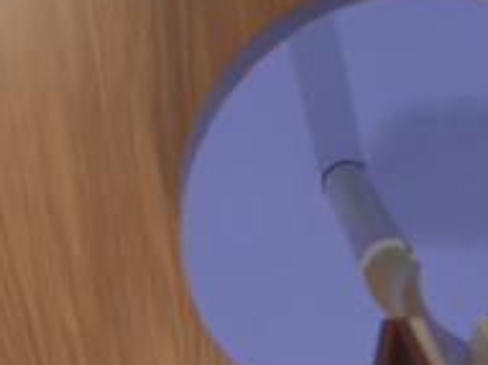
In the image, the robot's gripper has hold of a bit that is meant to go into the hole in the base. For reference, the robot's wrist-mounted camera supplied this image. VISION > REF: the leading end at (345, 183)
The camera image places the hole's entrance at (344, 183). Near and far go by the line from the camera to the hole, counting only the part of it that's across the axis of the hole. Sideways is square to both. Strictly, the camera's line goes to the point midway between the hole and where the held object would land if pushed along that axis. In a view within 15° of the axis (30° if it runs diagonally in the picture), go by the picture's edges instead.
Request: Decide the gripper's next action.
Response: It's lined up and straight, so guide it straight in.
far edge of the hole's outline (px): (354, 201)
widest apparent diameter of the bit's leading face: 37 px
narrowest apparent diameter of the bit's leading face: 33 px
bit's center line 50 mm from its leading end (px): (399, 285)
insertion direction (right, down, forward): [0.00, -0.31, 0.95]
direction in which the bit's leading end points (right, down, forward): [0.00, -0.31, 0.95]
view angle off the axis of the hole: 25°
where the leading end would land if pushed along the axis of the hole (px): (344, 183)
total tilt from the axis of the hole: 0°
